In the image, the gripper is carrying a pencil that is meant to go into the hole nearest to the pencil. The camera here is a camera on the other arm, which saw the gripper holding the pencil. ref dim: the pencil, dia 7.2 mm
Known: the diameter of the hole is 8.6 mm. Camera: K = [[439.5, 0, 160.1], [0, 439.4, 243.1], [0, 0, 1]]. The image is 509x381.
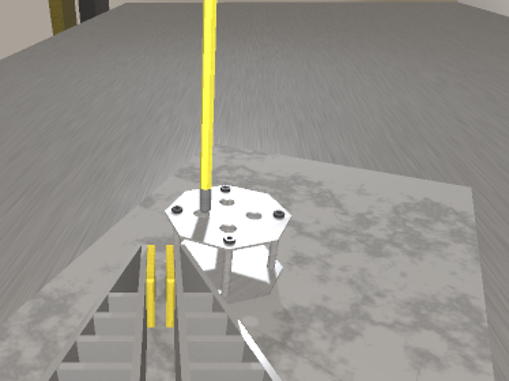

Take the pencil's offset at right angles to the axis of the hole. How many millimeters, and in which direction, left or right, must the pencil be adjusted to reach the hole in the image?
2.0 mm, left
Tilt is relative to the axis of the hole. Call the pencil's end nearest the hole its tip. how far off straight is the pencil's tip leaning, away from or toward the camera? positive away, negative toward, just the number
-11.7°
